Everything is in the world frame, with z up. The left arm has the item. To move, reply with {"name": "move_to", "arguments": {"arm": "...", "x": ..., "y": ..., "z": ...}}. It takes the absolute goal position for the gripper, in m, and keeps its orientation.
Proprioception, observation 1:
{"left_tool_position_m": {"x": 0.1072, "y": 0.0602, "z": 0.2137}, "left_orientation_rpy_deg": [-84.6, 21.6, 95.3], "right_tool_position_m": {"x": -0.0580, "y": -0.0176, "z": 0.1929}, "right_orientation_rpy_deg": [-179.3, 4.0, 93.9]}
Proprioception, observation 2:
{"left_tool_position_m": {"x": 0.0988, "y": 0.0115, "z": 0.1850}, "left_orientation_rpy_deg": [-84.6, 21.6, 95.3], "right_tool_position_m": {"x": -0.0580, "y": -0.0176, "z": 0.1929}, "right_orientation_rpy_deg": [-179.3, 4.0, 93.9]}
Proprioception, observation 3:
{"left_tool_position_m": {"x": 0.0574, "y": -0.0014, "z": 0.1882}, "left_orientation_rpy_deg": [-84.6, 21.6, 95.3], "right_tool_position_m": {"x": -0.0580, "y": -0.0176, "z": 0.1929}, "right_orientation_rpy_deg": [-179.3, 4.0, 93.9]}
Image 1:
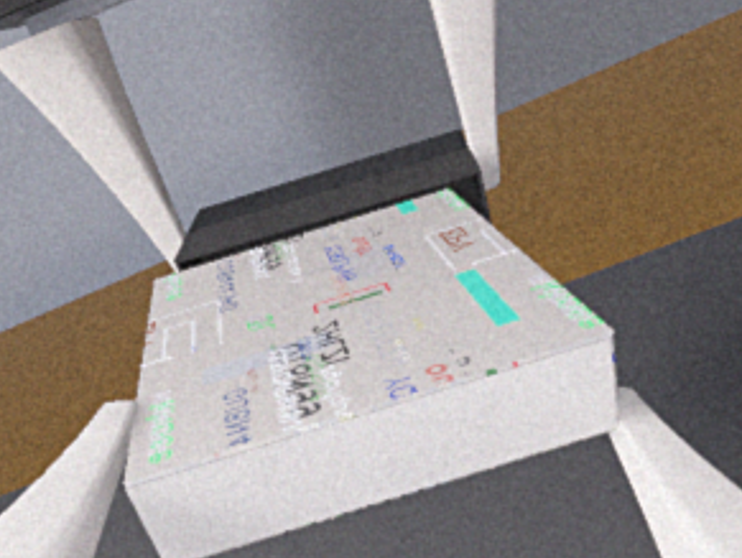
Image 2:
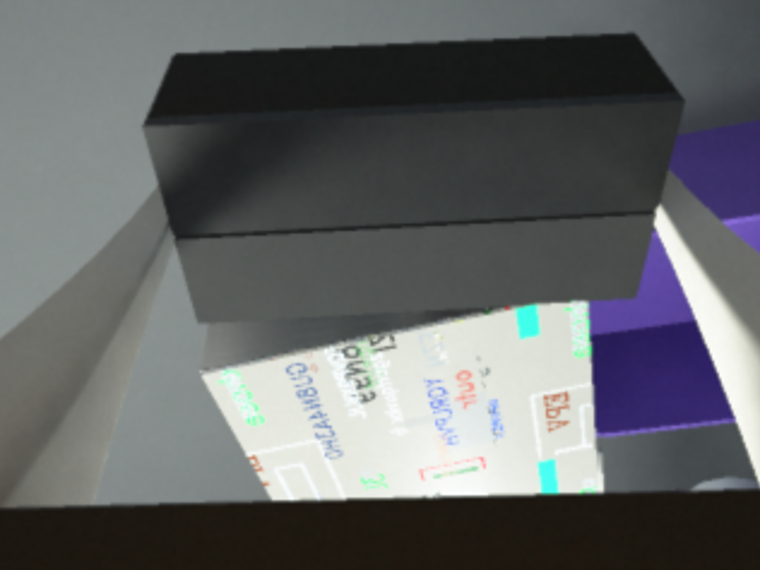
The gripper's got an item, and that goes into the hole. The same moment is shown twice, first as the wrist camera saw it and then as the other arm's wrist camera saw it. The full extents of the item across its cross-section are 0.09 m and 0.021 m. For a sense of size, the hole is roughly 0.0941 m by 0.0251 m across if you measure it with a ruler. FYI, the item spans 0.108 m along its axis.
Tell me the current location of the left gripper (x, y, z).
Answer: {"x": 0.0574, "y": -0.0014, "z": 0.1882}
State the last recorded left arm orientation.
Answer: [-84.6, 21.6, 95.3]
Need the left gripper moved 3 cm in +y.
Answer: {"name": "move_to", "arguments": {"arm": "left", "x": 0.0574, "y": 0.0286, "z": 0.1882}}
